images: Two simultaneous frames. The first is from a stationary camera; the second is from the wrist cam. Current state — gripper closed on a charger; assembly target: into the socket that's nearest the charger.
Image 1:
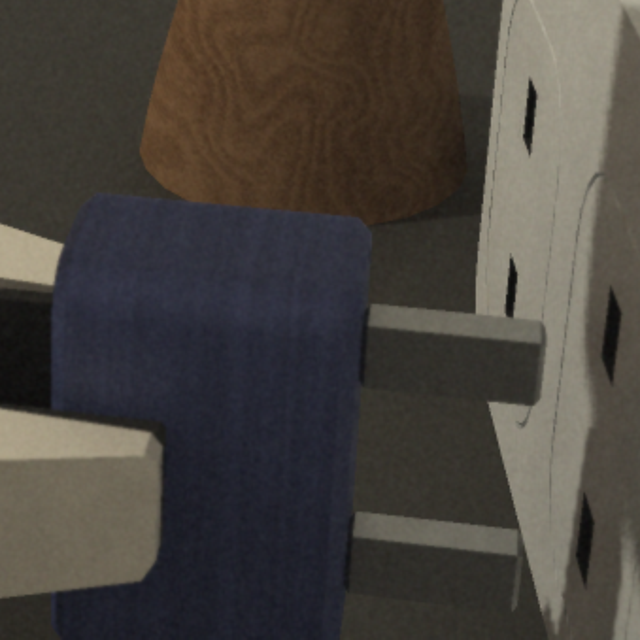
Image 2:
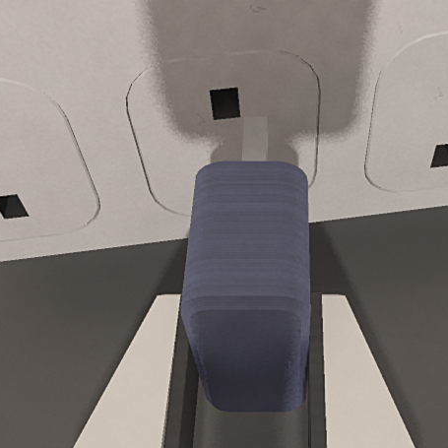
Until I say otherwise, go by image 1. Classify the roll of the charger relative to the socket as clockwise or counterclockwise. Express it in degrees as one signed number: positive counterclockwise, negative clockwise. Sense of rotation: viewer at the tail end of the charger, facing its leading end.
0
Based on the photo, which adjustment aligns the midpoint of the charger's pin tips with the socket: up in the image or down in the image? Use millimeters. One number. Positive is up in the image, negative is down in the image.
2.9
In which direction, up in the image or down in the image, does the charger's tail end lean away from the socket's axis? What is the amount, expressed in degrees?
up, 5°
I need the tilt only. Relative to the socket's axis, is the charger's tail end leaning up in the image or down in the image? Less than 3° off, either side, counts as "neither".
up
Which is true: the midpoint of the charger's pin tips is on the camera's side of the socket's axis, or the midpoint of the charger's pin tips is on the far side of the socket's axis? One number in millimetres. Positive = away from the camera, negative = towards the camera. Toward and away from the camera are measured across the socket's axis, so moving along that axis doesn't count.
-4.1
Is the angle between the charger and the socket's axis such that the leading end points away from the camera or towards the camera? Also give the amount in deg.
towards, 8°
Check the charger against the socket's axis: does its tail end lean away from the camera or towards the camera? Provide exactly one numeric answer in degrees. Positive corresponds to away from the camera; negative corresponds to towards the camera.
8
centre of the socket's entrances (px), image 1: (597, 439)
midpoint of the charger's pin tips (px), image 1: (531, 470)
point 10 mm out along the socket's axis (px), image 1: (488, 437)
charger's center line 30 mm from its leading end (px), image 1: (198, 433)
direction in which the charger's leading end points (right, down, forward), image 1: [0.99, 0.09, -0.15]
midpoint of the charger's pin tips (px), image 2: (259, 167)
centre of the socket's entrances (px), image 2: (230, 144)
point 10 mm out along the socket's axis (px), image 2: (235, 182)
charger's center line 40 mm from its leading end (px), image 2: (251, 356)
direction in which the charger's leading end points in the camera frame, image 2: [0.00, -0.82, 0.57]
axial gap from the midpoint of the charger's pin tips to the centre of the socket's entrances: 6.8 mm
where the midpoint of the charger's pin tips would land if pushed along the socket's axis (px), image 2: (254, 142)
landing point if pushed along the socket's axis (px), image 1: (607, 472)
